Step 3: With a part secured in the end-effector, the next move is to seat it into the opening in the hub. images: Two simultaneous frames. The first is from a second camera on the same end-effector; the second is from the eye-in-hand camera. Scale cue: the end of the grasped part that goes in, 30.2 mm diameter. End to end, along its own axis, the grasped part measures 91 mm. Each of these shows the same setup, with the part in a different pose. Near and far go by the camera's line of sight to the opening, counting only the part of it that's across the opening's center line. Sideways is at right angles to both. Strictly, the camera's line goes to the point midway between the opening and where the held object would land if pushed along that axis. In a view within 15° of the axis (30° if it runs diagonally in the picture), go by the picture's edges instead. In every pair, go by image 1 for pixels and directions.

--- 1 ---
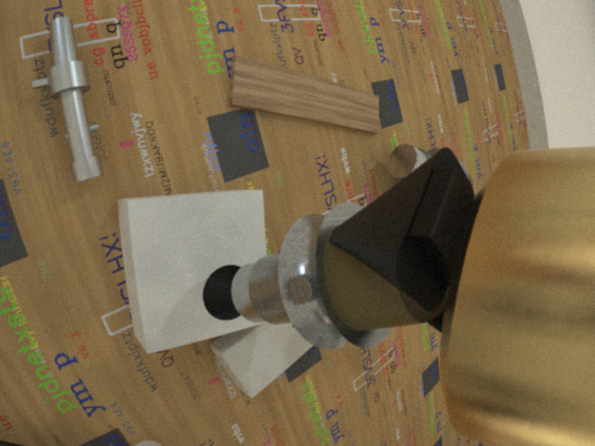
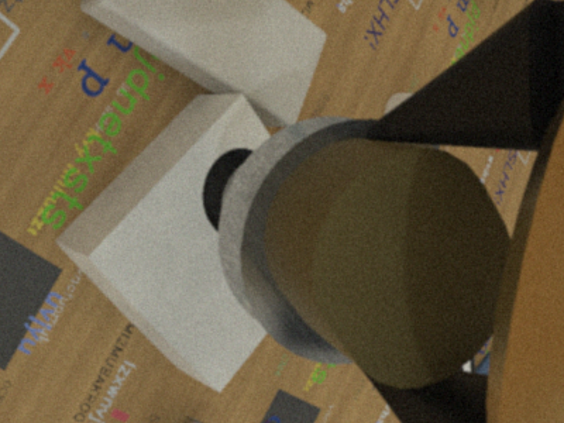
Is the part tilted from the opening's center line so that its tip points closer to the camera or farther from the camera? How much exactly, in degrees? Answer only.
Closer, 1°
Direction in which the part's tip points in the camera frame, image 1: [-0.72, 0.30, 0.63]

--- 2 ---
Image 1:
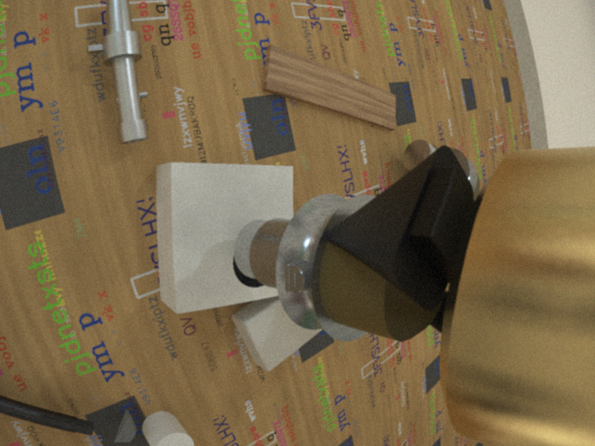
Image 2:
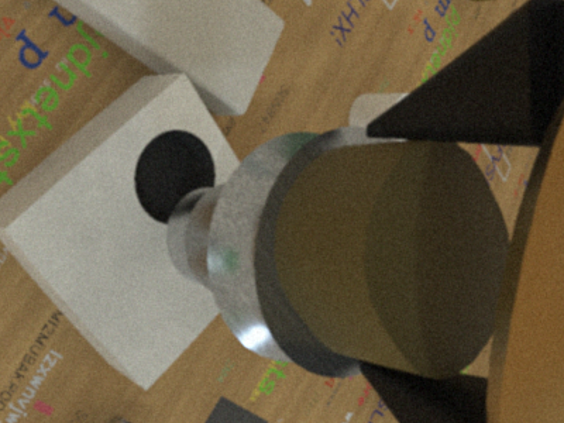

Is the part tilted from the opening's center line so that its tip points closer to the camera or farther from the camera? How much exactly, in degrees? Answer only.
Closer, 6°
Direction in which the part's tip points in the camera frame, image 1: [-0.69, -0.01, 0.72]
